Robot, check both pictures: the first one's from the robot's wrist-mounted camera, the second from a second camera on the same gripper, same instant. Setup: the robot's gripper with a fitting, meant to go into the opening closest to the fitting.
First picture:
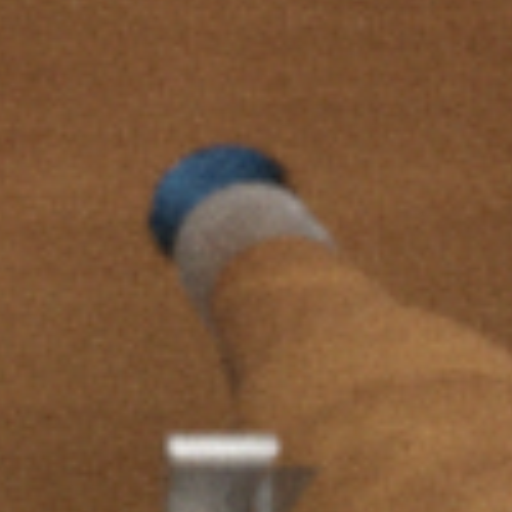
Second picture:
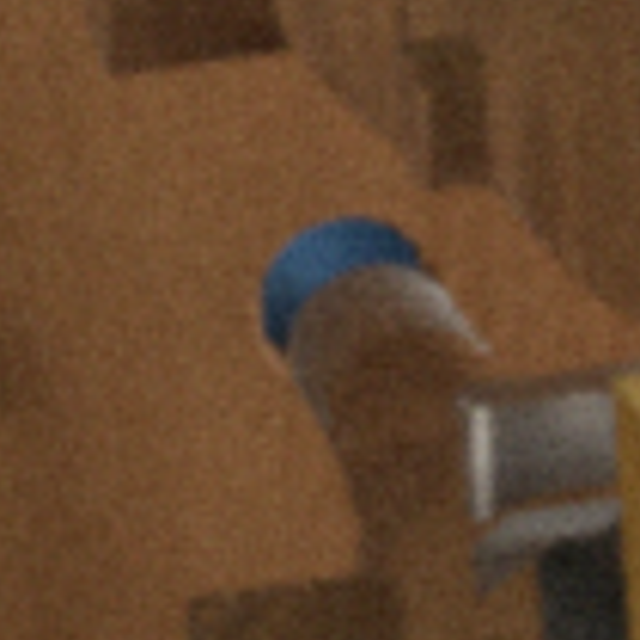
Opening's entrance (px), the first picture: (224, 218)
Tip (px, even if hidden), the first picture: (240, 242)
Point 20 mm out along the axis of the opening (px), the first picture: (306, 338)
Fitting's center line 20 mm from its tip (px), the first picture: (326, 371)
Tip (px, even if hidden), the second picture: (366, 334)
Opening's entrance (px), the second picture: (347, 305)
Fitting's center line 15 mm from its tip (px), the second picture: (441, 448)
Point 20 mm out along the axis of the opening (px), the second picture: (447, 453)
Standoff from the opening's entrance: 4.4 mm
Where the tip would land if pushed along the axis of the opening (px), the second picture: (346, 305)
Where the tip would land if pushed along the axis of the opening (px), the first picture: (224, 218)
